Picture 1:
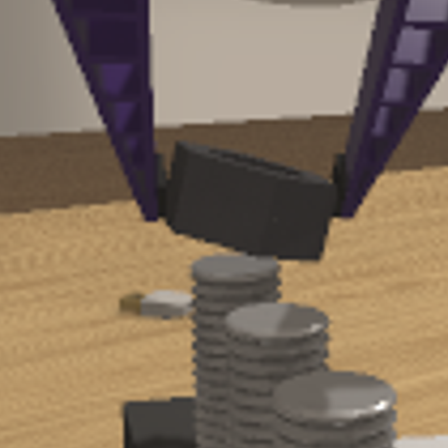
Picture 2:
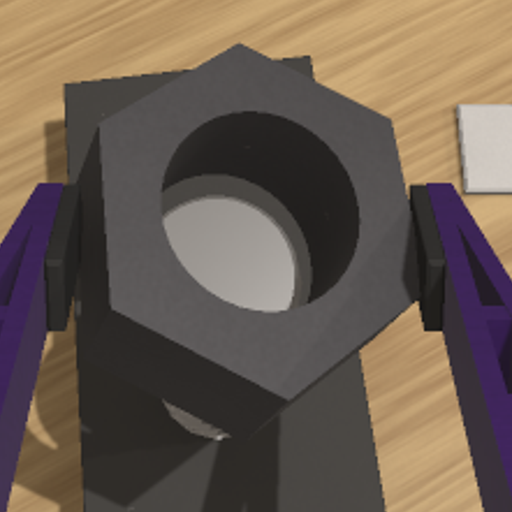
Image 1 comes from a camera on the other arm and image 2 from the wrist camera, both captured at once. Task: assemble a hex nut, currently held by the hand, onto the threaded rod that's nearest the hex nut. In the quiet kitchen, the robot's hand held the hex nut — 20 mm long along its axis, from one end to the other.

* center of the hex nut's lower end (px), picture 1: (239, 239)
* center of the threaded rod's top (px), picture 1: (235, 263)
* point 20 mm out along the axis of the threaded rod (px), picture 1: (234, 187)
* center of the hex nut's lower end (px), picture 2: (222, 263)
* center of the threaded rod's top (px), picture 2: (215, 276)
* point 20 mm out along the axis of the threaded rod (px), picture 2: (212, 232)
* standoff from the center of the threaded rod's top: 0.006 m
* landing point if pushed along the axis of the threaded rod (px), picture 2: (222, 276)
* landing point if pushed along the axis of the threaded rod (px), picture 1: (239, 263)
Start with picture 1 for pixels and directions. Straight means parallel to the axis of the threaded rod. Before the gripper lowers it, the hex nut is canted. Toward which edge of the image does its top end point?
Right
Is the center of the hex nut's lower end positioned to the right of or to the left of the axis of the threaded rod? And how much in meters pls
right, 0.001 m
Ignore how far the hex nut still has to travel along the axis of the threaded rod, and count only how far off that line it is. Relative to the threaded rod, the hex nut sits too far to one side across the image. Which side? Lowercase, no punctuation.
right
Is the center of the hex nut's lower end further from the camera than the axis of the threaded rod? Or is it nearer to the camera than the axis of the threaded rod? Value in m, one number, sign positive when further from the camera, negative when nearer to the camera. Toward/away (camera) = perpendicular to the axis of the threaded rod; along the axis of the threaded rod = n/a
0.000
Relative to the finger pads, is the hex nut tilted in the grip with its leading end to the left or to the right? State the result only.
left
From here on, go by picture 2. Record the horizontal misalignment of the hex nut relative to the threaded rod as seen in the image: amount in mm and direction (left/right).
1 mm right
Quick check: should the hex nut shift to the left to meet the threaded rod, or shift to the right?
It should shift to the left.
